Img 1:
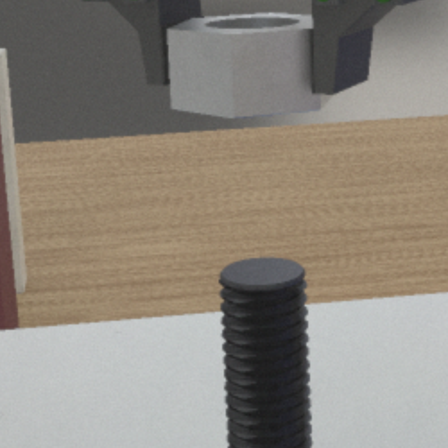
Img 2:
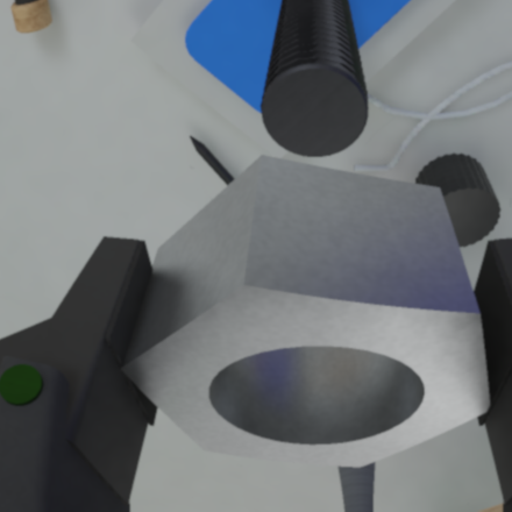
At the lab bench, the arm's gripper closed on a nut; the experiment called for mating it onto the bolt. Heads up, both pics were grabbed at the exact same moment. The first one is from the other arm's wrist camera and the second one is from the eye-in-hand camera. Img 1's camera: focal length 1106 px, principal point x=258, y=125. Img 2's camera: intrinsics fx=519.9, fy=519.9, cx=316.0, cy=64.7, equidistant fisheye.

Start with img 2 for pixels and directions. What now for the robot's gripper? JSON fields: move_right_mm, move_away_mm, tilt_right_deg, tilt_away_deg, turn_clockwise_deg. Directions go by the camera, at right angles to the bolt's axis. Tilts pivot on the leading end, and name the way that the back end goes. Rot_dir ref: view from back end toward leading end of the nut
{"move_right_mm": 0.0, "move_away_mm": 0.0, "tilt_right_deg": 0, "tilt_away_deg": 0, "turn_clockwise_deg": 0}
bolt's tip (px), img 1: x=262, y=270
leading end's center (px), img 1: x=255, y=101
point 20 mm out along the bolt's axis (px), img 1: x=259, y=198
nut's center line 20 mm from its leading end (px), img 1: x=252, y=24
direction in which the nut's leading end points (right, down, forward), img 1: [0.04, 0.98, 0.21]
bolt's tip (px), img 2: x=315, y=114
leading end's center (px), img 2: x=315, y=277
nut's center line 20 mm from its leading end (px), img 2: x=316, y=400
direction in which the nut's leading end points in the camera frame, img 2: [-0.01, -0.41, 0.91]
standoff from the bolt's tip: 46 mm
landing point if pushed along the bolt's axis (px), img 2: x=315, y=114
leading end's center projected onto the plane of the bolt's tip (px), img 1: x=262, y=270
